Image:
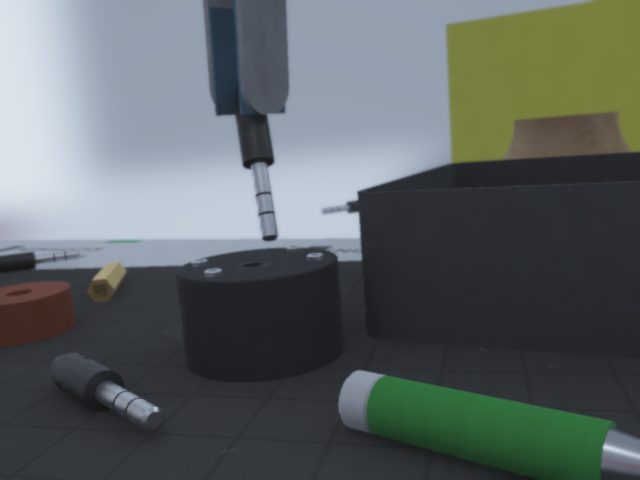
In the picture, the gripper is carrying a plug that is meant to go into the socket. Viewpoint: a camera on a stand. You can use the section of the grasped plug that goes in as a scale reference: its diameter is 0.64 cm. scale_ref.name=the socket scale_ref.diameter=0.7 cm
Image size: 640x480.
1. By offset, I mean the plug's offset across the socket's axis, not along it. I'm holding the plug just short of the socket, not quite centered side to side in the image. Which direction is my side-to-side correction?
Leftward.
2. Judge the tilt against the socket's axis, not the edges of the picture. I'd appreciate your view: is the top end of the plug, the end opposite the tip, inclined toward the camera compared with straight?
No
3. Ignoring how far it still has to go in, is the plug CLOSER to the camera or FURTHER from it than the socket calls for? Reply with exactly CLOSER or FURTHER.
FURTHER
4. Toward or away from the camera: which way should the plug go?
Toward the camera
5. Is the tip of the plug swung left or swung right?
It's swung right.
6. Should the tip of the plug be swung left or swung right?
It should be swung left.
